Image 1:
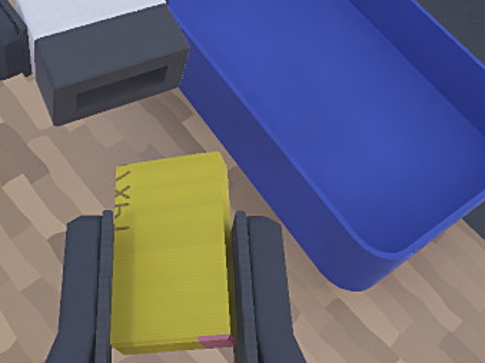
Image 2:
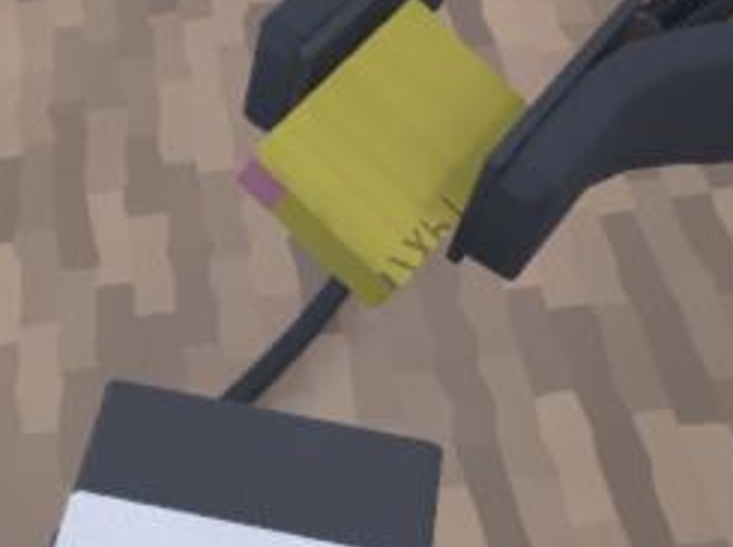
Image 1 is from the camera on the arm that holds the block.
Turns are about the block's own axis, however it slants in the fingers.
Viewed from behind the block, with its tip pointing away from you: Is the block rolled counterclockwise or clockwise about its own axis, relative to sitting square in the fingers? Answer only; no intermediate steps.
Counterclockwise
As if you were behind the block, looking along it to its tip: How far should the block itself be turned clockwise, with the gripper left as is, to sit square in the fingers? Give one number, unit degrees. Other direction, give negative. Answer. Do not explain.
18
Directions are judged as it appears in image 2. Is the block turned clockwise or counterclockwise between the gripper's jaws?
Clockwise
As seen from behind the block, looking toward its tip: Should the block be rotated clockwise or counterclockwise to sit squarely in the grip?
Clockwise
